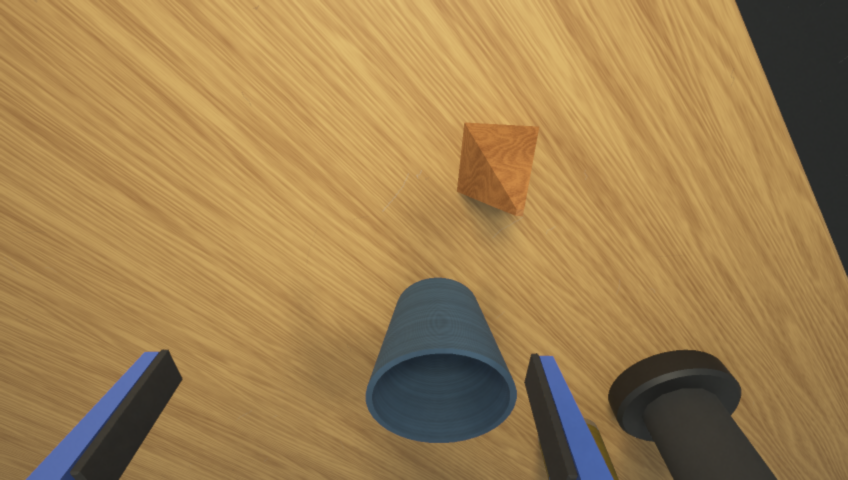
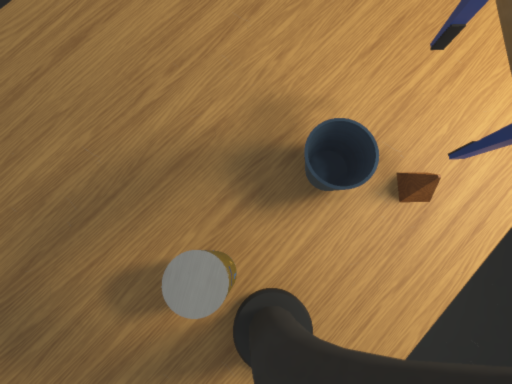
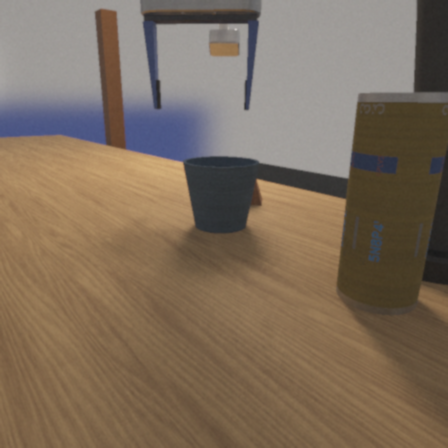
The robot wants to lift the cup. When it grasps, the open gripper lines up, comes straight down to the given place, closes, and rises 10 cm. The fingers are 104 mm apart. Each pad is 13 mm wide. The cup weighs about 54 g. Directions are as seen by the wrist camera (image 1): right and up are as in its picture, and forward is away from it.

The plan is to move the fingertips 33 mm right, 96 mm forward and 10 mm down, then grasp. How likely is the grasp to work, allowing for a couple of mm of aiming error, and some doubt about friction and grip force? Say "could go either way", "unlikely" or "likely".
could go either way
